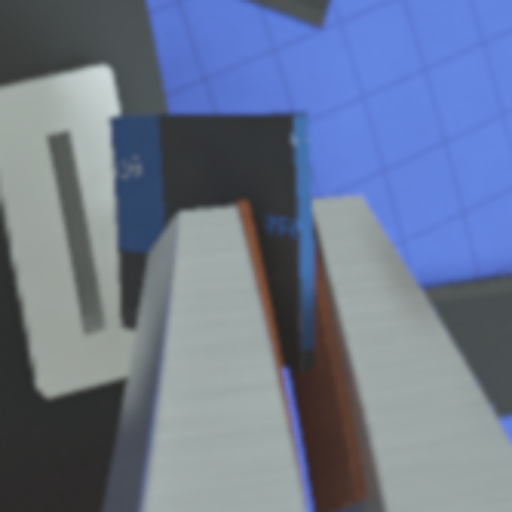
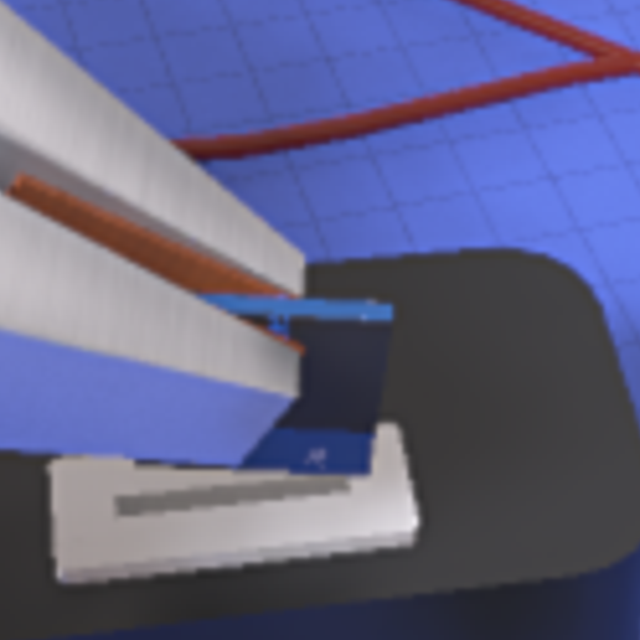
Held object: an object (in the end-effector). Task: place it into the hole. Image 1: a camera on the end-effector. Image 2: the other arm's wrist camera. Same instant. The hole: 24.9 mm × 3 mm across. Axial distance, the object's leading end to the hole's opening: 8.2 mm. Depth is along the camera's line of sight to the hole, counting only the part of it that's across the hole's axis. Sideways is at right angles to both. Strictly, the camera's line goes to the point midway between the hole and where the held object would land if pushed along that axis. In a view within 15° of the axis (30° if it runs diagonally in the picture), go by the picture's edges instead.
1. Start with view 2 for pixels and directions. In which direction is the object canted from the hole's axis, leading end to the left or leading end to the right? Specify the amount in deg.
left, 2 degrees

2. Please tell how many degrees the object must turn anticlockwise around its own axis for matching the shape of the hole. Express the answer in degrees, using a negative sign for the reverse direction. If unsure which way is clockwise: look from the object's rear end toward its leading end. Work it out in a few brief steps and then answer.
Across its leading end, its midline runs from (136, 458) to (369, 469)
Matched to the hole, that would run from (136, 474) to (368, 453)
So it's rolled about 9° clockwise
Final answer: +9

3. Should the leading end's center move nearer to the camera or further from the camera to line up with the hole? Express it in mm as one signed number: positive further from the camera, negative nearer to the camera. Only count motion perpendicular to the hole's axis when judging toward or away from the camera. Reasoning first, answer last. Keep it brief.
View 2: leading end at (253, 463), hole at (233, 494)
View 1: leading end at (122, 221), hole at (77, 234)
Let g be the gap along the axis, d the offset away from view 2's camera, and s the offset to the right in view 2
s ≈ 2.3 mm
In view 2 it looks 3.0 mm out along the axis: 0.67 g + 0.75 d - 0.01 s = 3.0
In view 1 it looks 3.7 mm out along the axis: 0.32 g - 0.73 d - 0.6 s = 3.7
Solving: g = 8.3 mm, d = -3.3 mm
Final answer: +3.3

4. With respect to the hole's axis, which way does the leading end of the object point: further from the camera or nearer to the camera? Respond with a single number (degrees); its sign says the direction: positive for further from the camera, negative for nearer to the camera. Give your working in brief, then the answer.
Leading end at (253, 463)
30 mm back along its center line: (261, 316)
If it were straight, that would be at (245, 249)
The difference has a component of 58.6 px nearer to the camera
At about 7.28 px/mm, that's 58.6 / 7.28 = 8.0 mm
Its rear end leans asin(8.0 / 30) = 15° that way, so its leading end points further from the camera
Final answer: +15
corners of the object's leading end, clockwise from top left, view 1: (107, 116), (123, 114), (134, 324), (119, 327)
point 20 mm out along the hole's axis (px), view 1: (130, 266)
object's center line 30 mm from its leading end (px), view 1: (293, 241)
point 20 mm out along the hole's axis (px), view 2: (226, 362)
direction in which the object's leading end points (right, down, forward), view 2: [-0.16, 0.51, 0.85]
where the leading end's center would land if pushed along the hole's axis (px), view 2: (256, 515)
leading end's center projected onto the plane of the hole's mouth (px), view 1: (101, 211)

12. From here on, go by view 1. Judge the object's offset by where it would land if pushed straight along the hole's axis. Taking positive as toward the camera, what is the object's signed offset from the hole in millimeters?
-1.2 mm

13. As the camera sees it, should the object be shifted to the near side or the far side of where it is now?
the near side
